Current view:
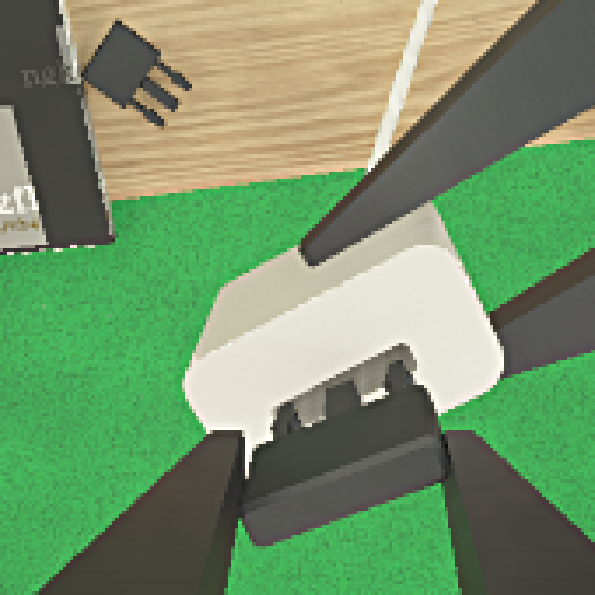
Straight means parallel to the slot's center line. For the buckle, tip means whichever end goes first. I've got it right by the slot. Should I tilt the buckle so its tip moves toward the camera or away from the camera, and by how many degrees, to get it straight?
Tip toward the camera, 1.7°
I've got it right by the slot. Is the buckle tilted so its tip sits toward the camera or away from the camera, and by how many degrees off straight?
Tip away from the camera, 1.7°
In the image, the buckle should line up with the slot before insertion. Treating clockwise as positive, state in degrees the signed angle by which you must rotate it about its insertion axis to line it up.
-5.8°
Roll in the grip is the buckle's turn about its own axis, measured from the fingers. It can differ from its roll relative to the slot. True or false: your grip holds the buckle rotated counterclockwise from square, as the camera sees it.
True
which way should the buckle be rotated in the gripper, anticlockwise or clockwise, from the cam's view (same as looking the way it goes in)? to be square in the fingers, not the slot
clockwise
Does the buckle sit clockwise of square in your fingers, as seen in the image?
No
